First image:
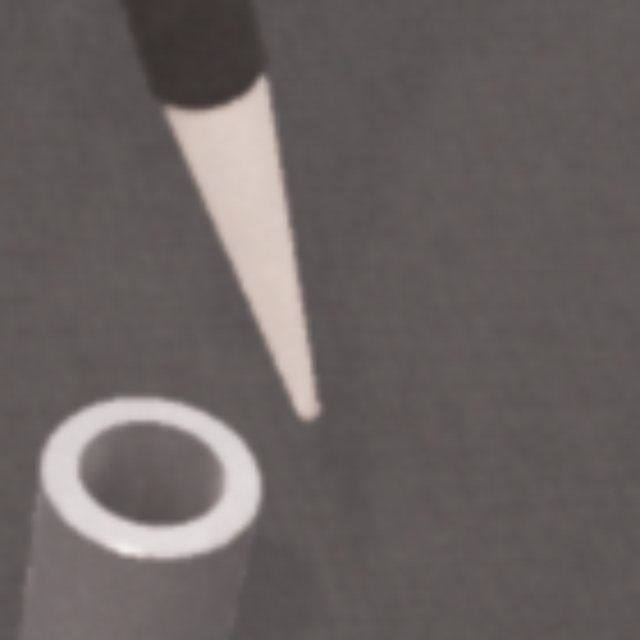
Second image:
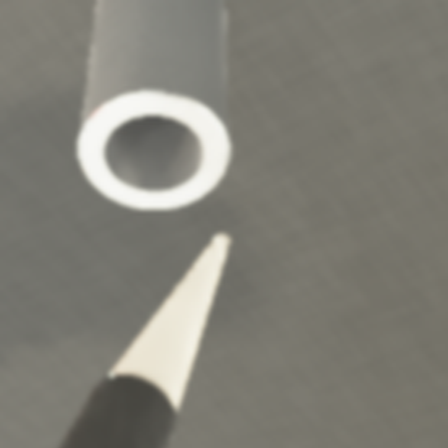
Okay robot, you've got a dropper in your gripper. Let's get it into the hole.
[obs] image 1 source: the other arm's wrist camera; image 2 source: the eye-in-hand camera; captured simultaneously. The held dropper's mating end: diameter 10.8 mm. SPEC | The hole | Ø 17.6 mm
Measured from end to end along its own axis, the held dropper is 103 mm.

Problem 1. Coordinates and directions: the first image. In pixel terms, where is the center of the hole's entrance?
[152, 472]

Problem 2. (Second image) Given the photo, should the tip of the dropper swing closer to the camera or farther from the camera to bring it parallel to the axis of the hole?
closer

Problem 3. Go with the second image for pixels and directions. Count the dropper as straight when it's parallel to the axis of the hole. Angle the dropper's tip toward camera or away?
toward

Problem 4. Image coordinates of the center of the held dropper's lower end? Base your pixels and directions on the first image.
[308, 411]

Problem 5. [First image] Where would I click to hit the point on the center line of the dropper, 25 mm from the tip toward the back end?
[265, 266]

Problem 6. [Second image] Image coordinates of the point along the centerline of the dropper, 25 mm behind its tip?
[186, 309]

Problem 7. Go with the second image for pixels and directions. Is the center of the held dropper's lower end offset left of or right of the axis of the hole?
right

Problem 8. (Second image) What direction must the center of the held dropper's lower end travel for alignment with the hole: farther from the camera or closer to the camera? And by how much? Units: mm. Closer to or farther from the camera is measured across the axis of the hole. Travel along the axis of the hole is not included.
14 mm closer

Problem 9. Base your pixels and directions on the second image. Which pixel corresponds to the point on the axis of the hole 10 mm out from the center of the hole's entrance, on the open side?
[151, 192]

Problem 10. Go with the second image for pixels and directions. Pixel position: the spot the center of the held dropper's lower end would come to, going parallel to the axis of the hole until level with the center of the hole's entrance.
[222, 214]

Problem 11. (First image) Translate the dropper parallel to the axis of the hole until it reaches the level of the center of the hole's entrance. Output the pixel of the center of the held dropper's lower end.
[298, 452]

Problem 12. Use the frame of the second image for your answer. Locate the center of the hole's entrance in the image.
[153, 154]

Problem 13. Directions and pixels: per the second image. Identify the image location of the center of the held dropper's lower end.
[222, 240]

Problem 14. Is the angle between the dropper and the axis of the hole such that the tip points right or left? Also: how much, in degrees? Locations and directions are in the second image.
14° right

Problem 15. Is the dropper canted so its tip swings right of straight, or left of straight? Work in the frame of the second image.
Right

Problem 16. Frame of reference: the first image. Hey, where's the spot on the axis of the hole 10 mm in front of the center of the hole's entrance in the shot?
[163, 410]

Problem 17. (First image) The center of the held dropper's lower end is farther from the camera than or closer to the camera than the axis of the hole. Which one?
farther

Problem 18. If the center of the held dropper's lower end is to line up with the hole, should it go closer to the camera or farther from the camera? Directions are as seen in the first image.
closer
